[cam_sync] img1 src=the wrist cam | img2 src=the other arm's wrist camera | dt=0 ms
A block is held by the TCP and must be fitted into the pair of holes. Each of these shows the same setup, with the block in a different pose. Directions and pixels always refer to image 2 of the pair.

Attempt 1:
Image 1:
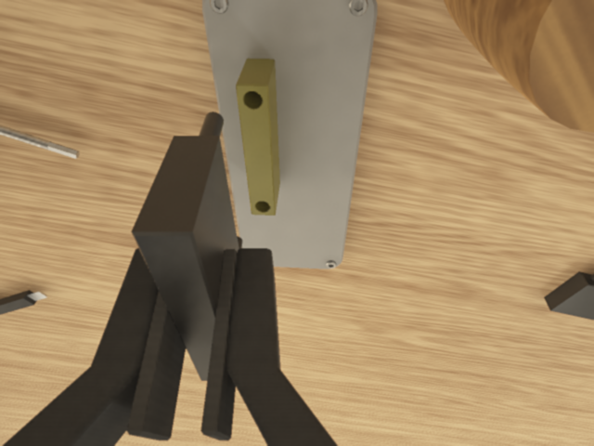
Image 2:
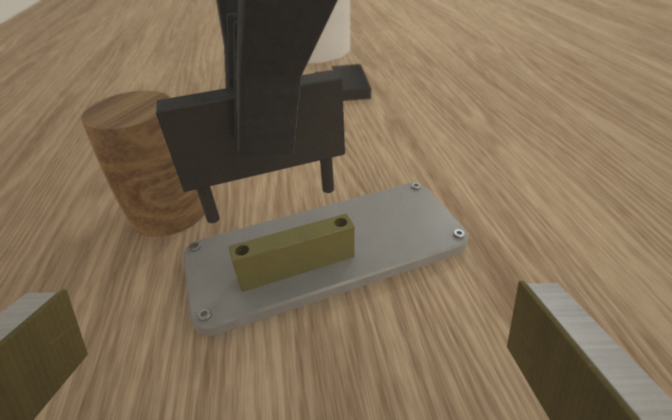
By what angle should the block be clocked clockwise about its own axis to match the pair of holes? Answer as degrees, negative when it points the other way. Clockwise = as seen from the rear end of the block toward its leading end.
0
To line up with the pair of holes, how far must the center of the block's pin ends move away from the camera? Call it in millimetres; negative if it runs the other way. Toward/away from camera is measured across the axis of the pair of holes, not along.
+5.7
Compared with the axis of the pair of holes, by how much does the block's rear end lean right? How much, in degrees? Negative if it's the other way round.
0
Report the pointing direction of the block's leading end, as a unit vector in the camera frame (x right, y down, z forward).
[0.05, 0.79, 0.61]
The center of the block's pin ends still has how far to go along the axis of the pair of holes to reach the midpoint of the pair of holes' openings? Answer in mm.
21.2 mm

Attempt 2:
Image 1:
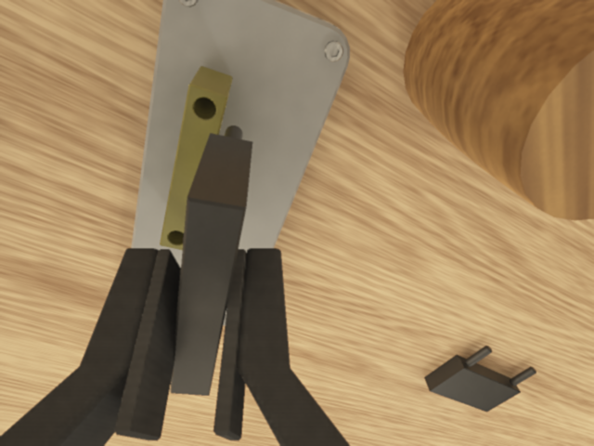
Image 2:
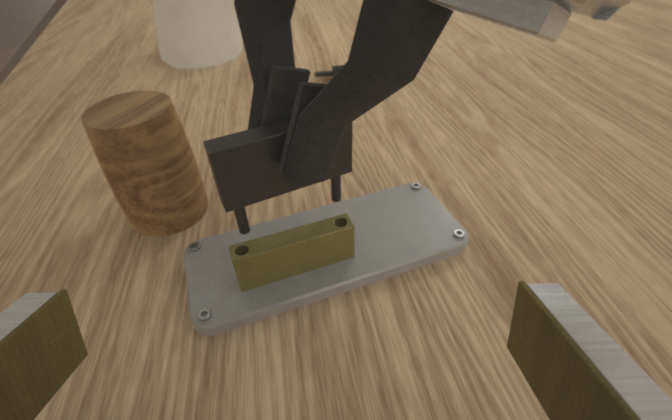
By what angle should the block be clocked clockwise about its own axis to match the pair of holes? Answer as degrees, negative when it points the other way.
+6
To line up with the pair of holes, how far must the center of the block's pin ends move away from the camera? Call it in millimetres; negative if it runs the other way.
-10.2
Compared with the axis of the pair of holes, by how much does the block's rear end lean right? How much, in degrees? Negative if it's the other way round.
0
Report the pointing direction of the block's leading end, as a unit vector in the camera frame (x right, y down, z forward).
[0.03, 0.74, 0.67]
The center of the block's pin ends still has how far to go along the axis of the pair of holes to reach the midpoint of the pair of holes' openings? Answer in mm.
1.5 mm

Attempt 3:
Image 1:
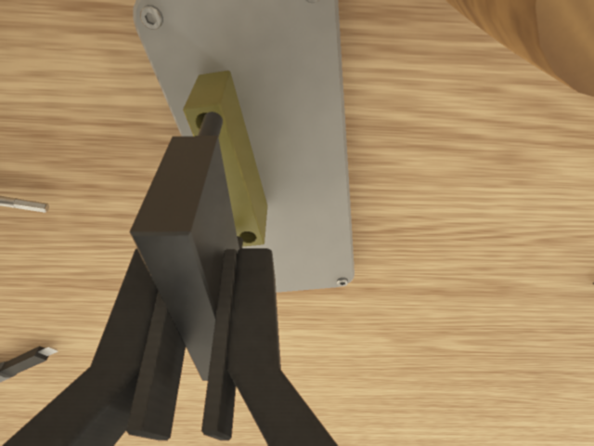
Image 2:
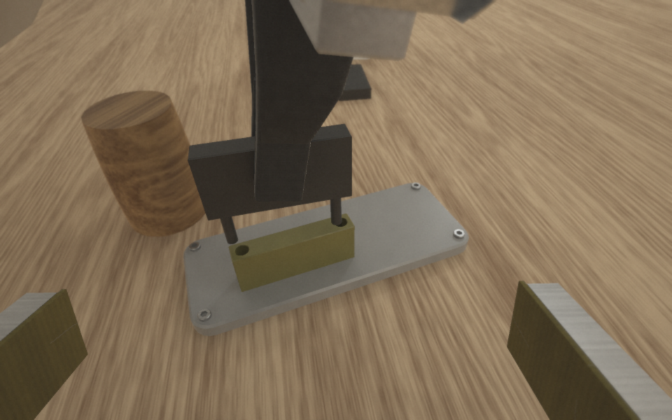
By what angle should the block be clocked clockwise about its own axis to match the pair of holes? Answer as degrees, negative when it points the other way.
-8
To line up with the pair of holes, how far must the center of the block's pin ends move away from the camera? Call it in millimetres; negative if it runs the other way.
+0.2
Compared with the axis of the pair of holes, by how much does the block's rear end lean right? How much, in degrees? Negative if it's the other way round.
0
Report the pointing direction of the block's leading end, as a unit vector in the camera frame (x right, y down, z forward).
[0.03, 0.75, 0.66]
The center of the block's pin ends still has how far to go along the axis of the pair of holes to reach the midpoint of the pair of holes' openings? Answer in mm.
2.7 mm

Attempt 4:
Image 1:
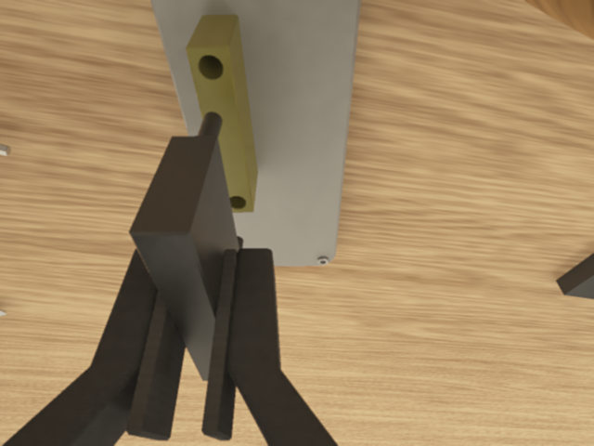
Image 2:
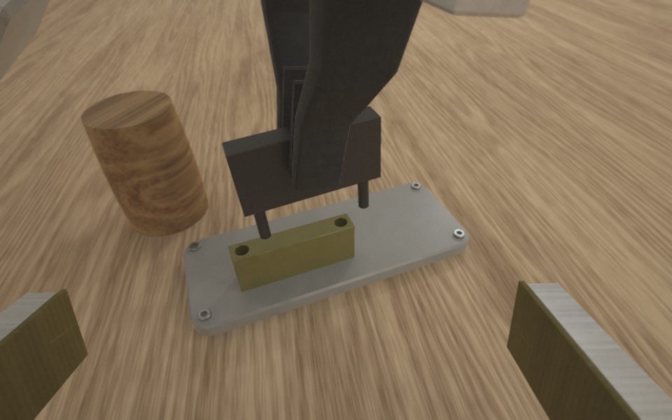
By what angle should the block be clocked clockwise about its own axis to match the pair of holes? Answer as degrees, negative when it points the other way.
0
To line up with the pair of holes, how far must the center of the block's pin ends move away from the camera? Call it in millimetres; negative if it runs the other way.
-1.5
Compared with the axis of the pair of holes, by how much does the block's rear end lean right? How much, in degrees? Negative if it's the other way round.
-2
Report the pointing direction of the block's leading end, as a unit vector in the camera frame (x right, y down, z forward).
[0.07, 0.74, 0.67]
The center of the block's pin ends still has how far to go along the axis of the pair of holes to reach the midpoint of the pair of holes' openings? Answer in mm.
4.8 mm
